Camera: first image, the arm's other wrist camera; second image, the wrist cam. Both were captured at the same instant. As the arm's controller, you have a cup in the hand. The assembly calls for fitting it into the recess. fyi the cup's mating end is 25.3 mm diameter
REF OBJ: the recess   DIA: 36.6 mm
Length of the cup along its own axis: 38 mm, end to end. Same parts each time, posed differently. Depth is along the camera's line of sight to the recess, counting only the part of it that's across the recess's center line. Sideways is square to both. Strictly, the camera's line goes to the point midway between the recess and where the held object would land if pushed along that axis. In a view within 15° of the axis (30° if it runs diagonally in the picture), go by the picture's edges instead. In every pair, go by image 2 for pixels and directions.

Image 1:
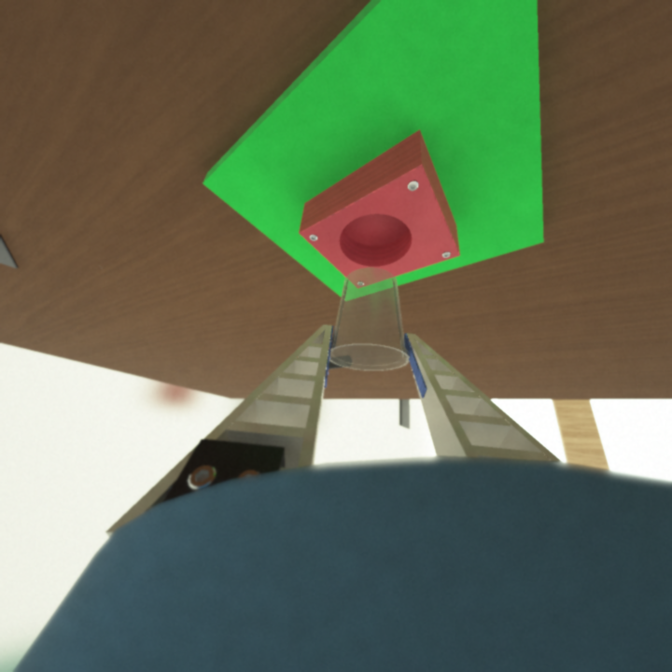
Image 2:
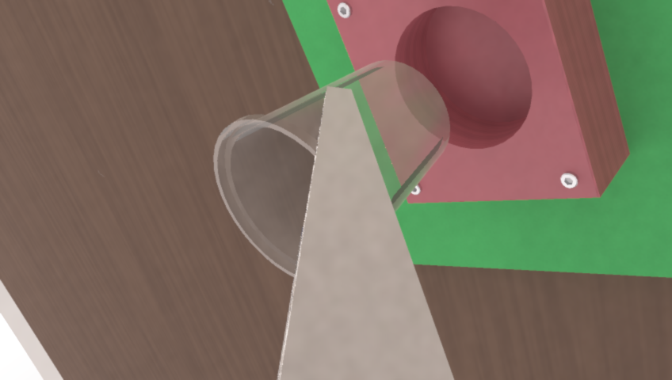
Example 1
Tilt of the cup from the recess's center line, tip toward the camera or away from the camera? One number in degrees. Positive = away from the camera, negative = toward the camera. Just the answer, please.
0
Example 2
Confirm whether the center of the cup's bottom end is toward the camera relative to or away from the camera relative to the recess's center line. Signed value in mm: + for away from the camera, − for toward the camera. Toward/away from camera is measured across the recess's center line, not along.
0.3
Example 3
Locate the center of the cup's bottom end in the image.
[398, 115]
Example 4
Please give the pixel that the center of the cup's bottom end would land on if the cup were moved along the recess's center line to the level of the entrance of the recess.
[451, 73]
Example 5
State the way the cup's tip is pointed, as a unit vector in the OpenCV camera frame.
[0.60, -0.51, 0.62]

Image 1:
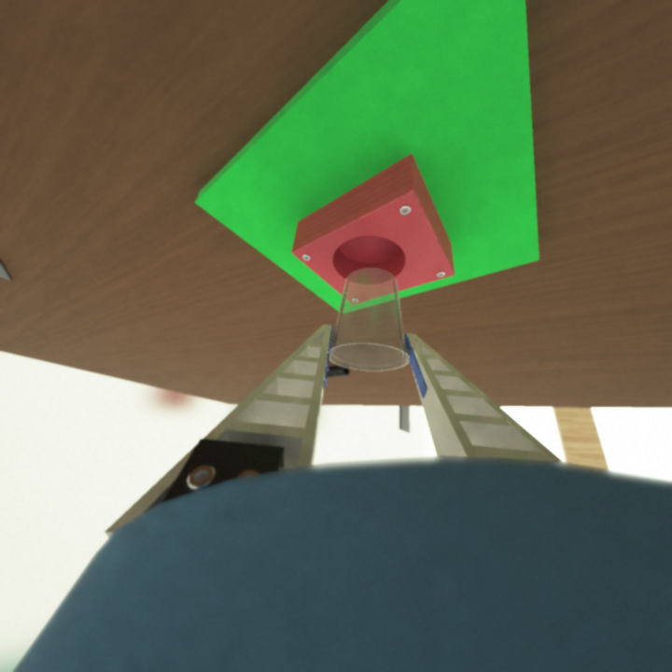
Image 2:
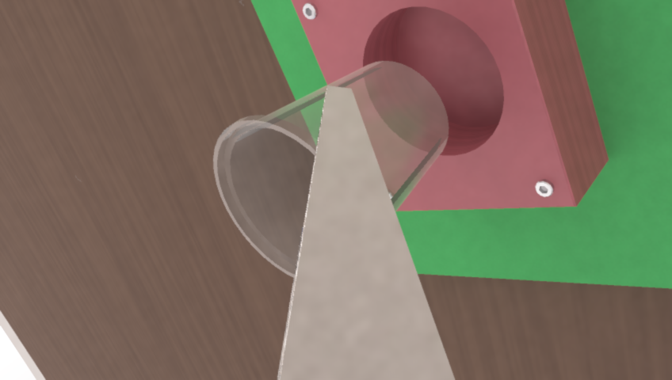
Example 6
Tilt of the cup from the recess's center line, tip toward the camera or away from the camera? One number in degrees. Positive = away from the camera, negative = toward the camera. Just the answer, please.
0
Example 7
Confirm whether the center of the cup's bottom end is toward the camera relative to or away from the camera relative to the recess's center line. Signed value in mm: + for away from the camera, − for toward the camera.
1.6
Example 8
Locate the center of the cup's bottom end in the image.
[397, 115]
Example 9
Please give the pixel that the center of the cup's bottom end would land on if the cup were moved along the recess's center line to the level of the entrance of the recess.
[426, 91]
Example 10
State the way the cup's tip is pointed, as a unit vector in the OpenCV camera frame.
[0.58, -0.51, 0.63]

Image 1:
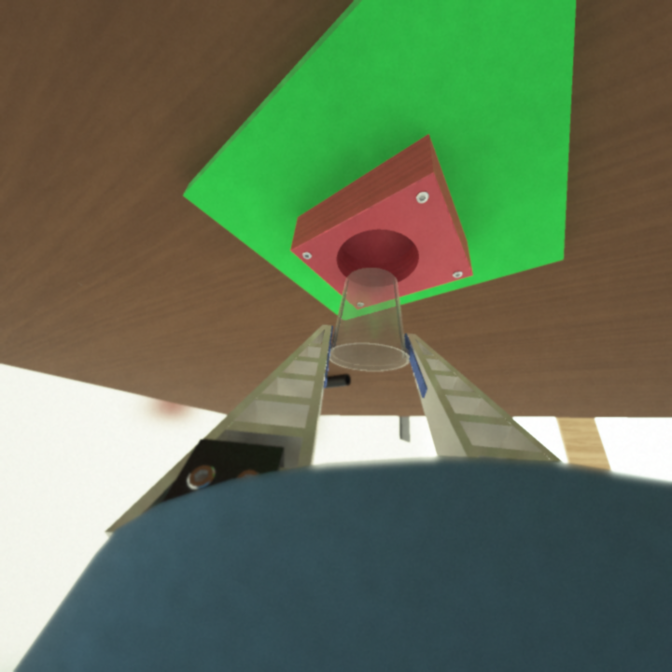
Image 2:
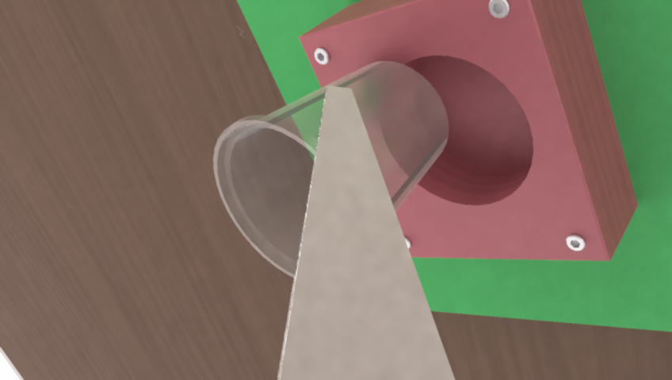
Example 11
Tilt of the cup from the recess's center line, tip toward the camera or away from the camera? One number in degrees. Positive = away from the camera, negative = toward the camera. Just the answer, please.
-1
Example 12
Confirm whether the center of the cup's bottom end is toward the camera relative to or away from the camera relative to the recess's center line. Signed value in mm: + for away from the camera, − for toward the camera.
4.0
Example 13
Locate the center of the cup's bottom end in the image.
[397, 115]
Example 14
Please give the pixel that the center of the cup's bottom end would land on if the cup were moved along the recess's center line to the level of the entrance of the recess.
[405, 107]
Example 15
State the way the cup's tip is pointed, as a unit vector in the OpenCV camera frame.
[0.59, -0.51, 0.63]

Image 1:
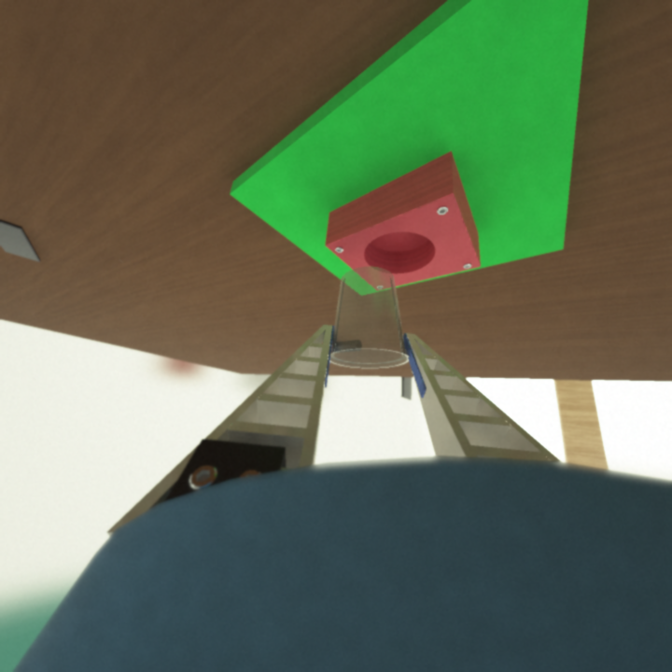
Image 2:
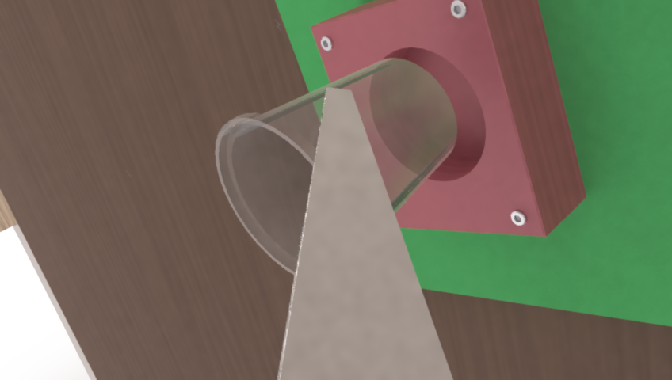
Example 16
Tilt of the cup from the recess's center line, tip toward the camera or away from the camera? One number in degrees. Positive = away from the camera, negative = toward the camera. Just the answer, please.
-2
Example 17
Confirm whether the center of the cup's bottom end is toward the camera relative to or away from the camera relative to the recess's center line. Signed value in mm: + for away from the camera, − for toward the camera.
-17.5
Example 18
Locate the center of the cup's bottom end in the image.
[407, 113]
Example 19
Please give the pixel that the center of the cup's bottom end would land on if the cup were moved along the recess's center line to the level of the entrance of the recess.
[464, 79]
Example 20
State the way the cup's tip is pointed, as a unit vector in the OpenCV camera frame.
[0.66, -0.51, 0.55]
